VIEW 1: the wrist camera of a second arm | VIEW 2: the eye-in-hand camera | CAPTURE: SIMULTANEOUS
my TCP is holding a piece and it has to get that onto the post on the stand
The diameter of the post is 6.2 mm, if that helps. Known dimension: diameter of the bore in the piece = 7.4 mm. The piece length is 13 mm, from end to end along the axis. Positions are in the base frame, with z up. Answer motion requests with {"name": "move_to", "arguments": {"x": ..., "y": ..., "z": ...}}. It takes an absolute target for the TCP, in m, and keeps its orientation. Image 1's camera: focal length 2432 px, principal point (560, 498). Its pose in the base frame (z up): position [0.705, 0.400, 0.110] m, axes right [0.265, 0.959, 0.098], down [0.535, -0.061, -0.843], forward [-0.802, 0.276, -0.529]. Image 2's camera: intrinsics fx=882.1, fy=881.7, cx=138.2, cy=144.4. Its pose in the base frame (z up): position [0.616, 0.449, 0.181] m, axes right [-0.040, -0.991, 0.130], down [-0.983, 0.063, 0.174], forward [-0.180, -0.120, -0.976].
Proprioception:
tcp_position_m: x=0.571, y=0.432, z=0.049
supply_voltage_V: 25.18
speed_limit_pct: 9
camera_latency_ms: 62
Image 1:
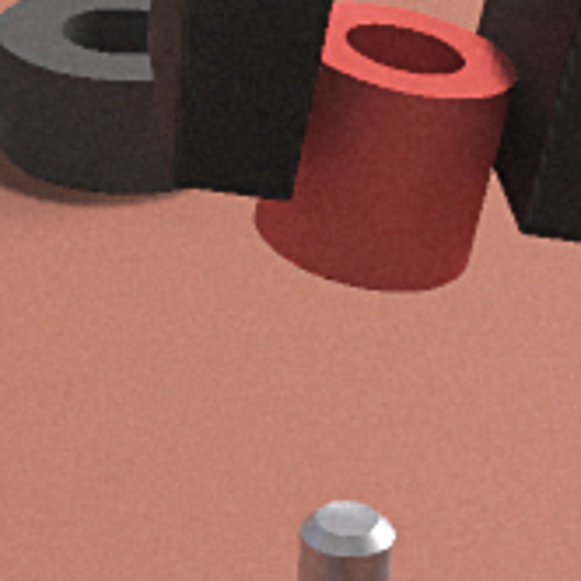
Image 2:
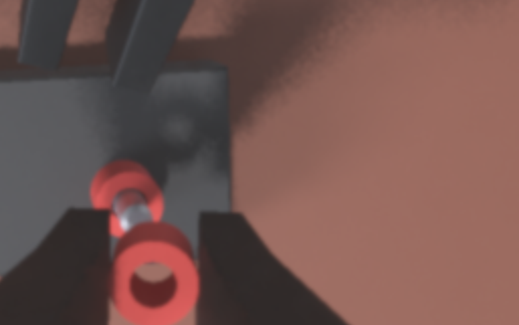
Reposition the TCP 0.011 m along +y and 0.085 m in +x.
{"name": "move_to", "arguments": {"x": 0.656, "y": 0.443, "z": 0.049}}
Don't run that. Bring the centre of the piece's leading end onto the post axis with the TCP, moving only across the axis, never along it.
{"name": "move_to", "arguments": {"x": 0.572, "y": 0.432, "z": 0.049}}
